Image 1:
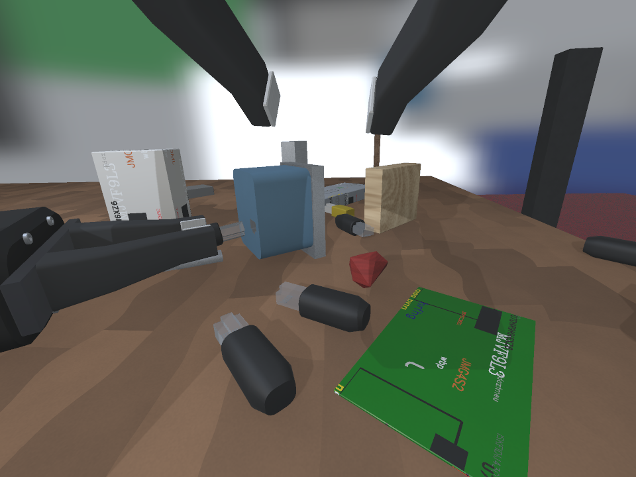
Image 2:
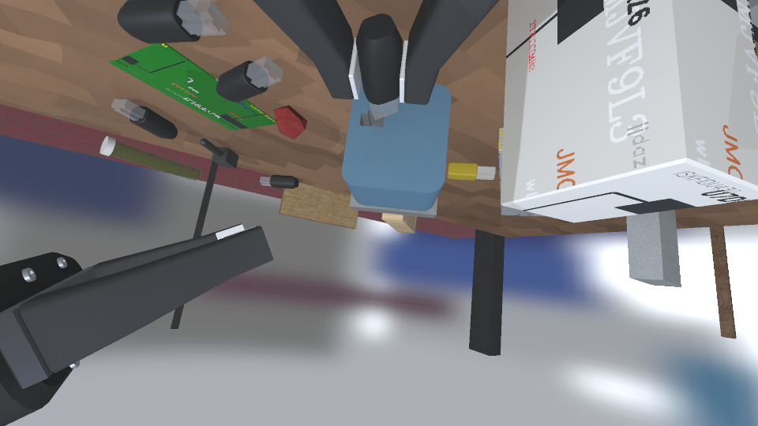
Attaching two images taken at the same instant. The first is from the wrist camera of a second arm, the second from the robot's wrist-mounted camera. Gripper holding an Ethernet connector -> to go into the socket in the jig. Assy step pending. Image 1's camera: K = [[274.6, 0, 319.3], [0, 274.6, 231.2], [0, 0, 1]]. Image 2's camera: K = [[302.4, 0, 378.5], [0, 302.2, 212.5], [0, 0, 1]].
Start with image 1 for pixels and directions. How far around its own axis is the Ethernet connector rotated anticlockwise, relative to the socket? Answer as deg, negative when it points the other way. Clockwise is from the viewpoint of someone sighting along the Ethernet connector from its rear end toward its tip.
28

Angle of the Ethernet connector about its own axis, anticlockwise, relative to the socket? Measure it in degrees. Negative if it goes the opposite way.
28

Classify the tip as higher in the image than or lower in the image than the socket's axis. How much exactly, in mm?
0 mm

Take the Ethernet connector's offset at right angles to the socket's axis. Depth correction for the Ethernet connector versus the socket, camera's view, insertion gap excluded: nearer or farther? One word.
nearer

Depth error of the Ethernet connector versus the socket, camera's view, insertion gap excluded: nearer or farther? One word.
farther
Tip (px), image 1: [242, 227]
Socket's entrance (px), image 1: [253, 225]
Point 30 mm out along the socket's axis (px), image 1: [205, 234]
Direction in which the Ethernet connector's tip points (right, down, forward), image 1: [0.85, -0.26, 0.45]
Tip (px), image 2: [384, 111]
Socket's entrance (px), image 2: [372, 120]
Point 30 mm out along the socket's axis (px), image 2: [365, 82]
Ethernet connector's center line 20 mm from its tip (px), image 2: [381, 81]
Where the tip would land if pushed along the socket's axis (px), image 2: [384, 117]
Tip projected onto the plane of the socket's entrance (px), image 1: [250, 226]

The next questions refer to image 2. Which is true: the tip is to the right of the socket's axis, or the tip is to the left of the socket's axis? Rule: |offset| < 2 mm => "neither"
Right

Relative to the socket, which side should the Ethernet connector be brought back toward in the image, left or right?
Left
